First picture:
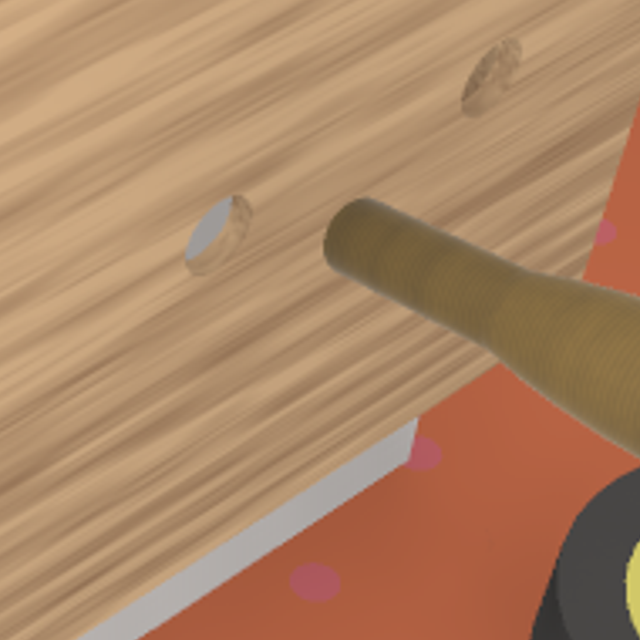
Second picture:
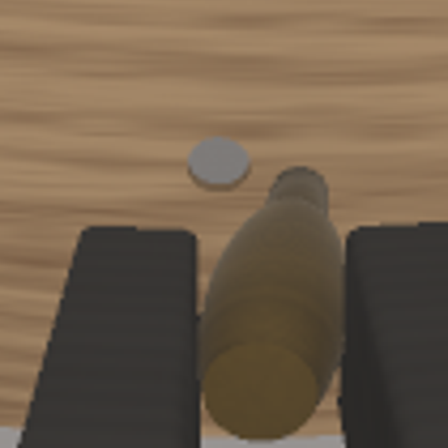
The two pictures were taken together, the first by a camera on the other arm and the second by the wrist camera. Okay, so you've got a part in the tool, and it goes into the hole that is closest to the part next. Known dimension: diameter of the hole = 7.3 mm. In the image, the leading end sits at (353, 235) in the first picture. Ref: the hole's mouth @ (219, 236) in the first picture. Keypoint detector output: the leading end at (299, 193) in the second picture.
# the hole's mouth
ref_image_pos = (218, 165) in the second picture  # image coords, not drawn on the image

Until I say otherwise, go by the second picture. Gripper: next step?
Swing the part's tail end 5 degrees right and 15 degrees away from the camera, pivoting on its leading end. Shift the part 8.9 mm left and 1.3 mm towards the camera. Then slide it straight in.
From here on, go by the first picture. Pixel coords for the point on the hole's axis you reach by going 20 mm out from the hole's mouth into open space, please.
(400, 367)
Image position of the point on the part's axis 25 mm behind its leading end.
(582, 346)
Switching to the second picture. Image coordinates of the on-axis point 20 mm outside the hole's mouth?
(217, 248)
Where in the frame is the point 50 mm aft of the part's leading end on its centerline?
(269, 344)
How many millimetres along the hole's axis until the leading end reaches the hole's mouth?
6.4 mm
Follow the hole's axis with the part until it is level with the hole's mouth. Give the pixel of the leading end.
(295, 170)
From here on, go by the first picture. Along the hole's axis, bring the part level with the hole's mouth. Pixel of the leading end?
(297, 197)
